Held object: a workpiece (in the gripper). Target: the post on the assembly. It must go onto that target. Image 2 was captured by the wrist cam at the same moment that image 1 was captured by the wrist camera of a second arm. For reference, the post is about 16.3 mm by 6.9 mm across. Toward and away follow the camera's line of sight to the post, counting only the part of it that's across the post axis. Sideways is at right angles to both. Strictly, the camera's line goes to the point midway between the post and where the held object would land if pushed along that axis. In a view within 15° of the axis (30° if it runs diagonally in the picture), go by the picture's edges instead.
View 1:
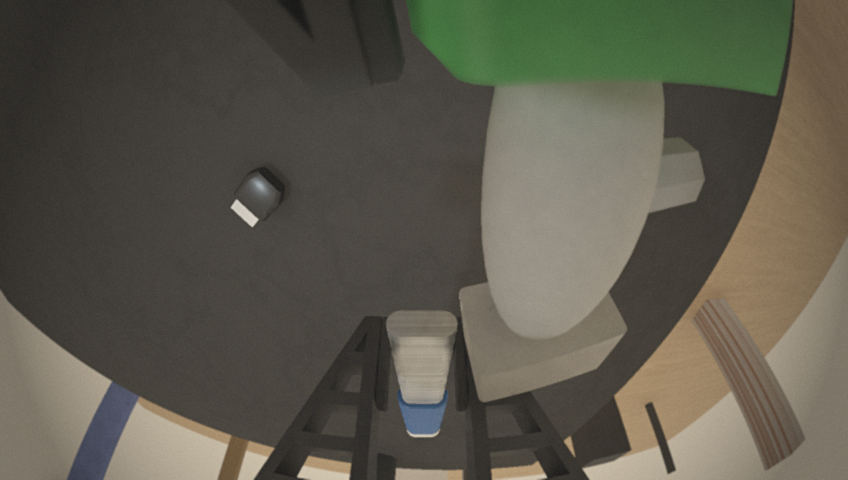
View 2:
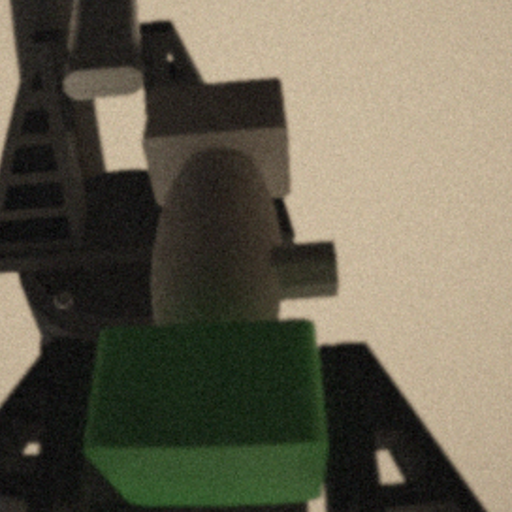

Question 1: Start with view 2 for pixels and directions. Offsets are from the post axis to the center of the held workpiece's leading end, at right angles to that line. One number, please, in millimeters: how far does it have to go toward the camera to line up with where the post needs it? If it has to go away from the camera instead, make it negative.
+10.2 mm

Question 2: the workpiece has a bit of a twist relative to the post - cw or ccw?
ccw

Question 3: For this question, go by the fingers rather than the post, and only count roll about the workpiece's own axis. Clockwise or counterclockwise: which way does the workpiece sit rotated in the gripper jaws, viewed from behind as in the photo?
Counterclockwise

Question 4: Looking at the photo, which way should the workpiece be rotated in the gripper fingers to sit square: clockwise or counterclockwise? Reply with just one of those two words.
clockwise

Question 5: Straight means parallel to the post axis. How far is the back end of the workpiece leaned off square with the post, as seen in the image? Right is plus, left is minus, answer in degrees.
-9.1°

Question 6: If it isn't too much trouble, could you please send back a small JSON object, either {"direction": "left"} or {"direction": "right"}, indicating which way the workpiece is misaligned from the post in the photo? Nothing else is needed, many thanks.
{"direction": "right"}

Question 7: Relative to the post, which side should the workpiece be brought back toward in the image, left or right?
Left
